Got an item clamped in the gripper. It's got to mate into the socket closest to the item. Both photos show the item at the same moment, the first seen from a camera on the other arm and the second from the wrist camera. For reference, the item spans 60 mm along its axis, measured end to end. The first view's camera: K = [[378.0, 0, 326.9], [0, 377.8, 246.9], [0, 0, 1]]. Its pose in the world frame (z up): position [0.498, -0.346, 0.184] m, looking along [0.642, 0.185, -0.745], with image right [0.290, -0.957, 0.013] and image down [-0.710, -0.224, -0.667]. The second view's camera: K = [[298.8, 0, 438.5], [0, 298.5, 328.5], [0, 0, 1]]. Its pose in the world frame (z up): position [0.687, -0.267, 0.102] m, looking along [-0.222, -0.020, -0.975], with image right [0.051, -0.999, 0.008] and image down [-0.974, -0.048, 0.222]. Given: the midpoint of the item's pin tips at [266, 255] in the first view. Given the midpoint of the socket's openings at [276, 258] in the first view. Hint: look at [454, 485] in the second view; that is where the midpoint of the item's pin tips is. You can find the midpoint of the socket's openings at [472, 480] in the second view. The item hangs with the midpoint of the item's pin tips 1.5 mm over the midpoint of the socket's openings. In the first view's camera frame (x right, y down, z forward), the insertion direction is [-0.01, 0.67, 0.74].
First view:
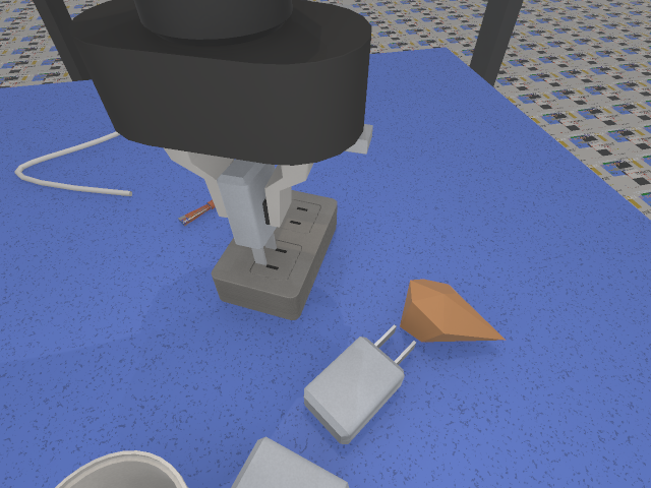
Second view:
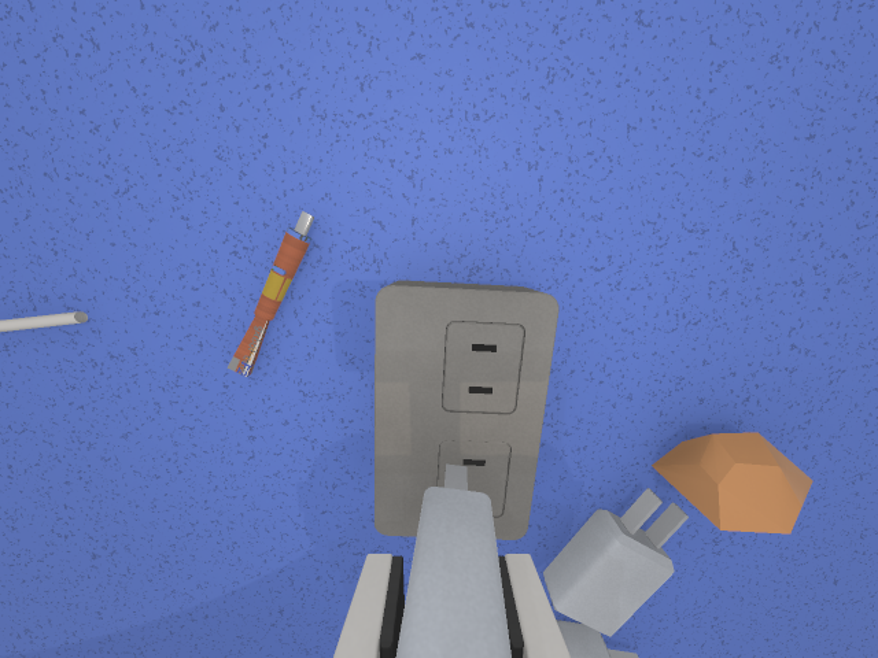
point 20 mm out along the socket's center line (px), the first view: [273, 234]
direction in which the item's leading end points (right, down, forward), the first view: [0.05, 0.72, 0.69]
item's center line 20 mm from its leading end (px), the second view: [452, 542]
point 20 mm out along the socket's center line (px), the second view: [482, 538]
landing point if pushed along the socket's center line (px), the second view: [453, 481]
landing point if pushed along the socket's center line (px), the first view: [266, 257]
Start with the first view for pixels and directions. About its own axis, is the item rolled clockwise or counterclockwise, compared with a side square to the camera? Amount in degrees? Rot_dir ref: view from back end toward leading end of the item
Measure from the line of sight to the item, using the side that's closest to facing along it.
34.6° clockwise
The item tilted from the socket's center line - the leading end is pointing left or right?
right
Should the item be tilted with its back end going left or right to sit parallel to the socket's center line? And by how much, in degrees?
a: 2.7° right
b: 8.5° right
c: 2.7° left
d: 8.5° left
a
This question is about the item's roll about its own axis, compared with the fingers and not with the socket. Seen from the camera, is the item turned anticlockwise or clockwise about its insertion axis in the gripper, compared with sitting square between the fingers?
Clockwise
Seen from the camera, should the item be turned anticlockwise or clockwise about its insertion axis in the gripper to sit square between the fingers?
Anticlockwise
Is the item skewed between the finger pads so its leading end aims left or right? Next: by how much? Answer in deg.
4.2° right
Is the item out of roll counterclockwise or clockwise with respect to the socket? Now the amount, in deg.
2.0° clockwise
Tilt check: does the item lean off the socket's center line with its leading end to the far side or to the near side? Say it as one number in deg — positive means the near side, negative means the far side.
5.0
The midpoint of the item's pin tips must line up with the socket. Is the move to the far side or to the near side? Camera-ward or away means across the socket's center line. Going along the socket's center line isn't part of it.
near side
